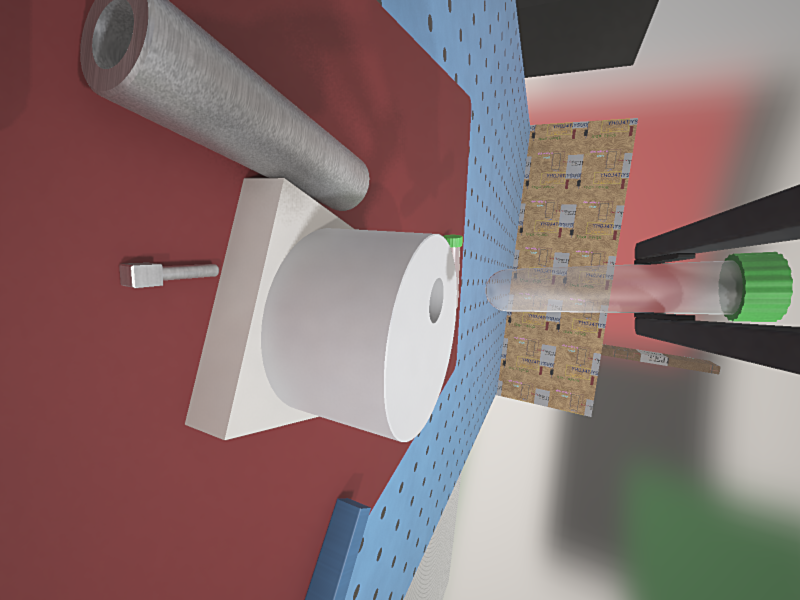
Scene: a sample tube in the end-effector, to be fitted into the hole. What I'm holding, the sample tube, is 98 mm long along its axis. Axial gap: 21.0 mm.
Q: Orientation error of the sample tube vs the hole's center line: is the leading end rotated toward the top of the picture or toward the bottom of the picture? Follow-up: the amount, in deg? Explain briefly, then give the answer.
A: Leading end at (486, 290)
50 mm back along its center line: (609, 289)
If it were straight, that would be at (607, 304)
The difference has a component of 15.1 px toward the top of the picture
At about 2.43 px/mm, that's 15.1 / 2.43 = 6.2 mm
Its rear end leans asin(6.2 / 50) = 7° that way, so its leading end points toward the bottom of the picture
So: down, 7 deg
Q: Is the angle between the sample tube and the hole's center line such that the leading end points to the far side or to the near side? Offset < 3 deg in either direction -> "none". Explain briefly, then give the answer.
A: If it were straight, the sample tube would be seen about 81° from end-on
It's seen about 77° from end-on
Its rear end leans 81 - 77 = 4° to the near side, so its leading end points to the far side
So: far side
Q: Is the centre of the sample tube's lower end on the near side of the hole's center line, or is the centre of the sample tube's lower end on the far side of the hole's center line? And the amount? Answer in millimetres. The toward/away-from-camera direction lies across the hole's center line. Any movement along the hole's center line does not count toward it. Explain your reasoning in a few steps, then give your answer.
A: Leading end at (486, 290), hole at (436, 300)
Gap along the axis ≈ 21.0 mm
Pushed straight in, it lands at (443, 285)
Its miss has a component of 4.7 px to the far side
Scale that way ≈ 0.58 px/mm
Offset = 4.7 / 0.58 = 8.1 mm
So: far side, 8.1 mm
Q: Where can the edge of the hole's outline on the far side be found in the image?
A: (443, 300)
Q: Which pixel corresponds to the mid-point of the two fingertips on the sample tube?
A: (641, 288)
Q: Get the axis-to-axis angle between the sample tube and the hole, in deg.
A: 8 deg
